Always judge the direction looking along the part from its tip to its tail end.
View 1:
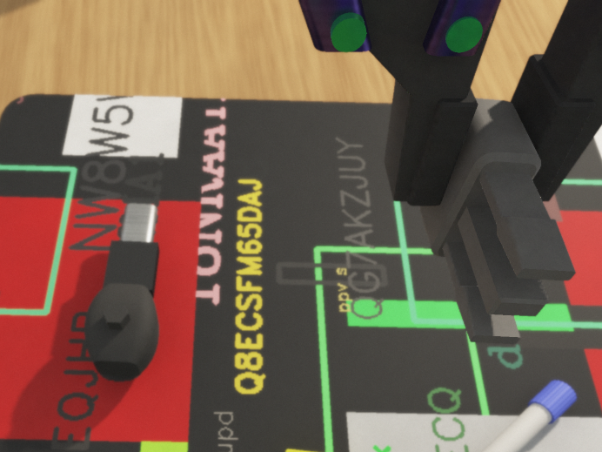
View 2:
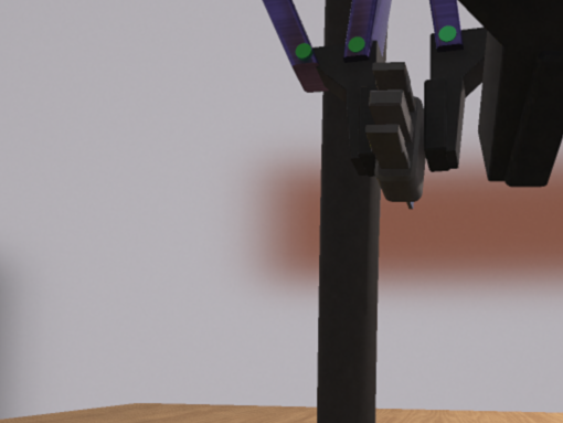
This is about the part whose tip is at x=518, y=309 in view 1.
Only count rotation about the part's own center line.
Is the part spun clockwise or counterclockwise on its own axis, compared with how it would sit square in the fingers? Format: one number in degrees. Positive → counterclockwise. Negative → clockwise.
-5

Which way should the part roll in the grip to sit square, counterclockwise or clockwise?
counterclockwise
